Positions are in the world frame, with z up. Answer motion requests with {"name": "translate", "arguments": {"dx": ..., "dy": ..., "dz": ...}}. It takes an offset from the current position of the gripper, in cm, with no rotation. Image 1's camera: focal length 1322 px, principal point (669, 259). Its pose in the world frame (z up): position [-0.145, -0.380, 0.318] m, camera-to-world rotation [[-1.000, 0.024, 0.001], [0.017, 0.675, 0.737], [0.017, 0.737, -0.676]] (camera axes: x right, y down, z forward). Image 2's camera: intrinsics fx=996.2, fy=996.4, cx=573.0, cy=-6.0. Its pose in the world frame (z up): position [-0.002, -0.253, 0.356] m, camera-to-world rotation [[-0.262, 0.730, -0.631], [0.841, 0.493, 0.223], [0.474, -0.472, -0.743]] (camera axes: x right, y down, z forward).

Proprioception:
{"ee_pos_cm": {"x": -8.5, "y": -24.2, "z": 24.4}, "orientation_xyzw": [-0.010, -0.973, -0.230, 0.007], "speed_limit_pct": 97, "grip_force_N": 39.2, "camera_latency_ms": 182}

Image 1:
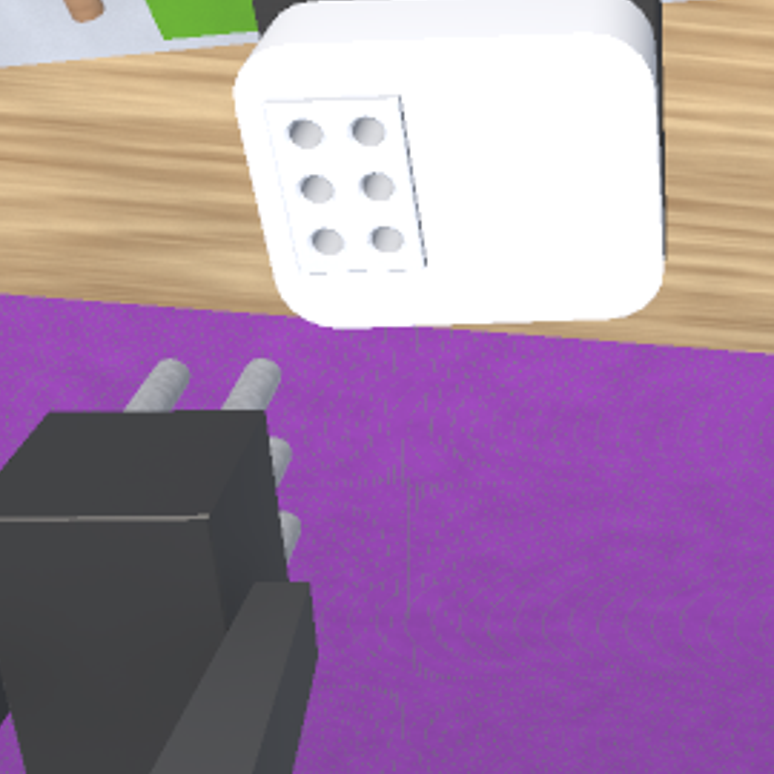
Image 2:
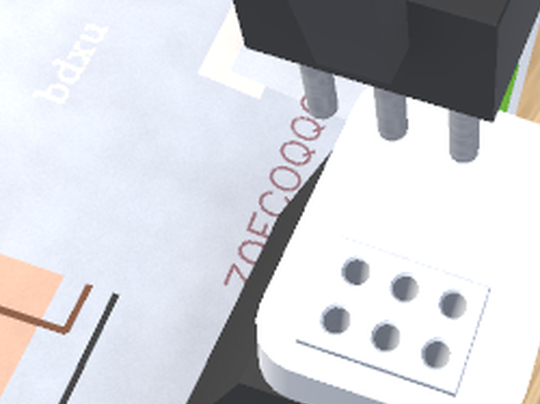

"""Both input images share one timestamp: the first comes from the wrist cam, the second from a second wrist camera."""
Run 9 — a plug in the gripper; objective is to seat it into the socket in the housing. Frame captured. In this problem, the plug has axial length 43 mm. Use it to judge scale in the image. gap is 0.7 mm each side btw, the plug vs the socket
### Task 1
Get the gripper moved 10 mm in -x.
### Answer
{"name": "translate", "arguments": {"dx": -1.0, "dy": 0.0, "dz": 0.0}}
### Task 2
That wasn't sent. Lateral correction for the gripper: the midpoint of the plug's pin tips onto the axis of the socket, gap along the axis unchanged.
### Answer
{"name": "translate", "arguments": {"dx": 0.3, "dy": 0.7, "dz": 0.2}}
